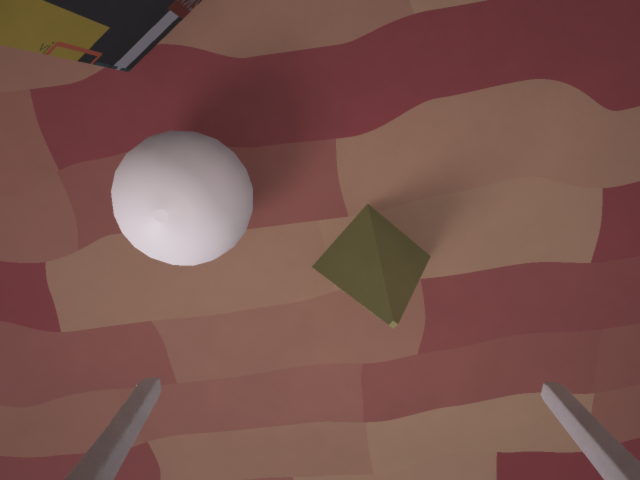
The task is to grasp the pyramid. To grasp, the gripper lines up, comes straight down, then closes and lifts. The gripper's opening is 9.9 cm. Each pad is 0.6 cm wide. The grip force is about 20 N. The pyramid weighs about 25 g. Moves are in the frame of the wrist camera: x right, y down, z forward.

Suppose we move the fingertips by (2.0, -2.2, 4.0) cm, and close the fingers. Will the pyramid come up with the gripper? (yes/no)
no
